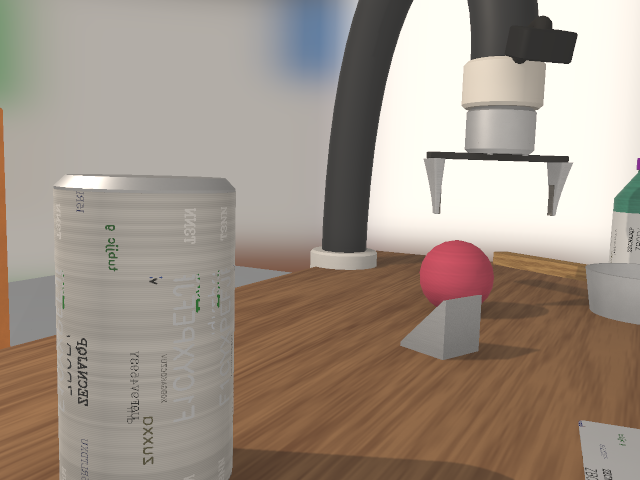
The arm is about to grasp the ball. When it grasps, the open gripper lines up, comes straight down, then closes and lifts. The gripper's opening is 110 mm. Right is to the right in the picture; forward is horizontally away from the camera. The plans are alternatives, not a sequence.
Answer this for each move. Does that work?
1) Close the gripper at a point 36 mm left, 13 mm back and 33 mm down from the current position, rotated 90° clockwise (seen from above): No.
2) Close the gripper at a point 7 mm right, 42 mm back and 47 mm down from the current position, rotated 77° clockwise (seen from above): No.
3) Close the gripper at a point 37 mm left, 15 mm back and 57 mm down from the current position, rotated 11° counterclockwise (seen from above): Yes.
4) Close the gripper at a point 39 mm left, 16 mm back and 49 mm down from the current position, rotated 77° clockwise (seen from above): Yes.
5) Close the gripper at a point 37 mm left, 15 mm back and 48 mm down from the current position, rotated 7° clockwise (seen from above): Yes.
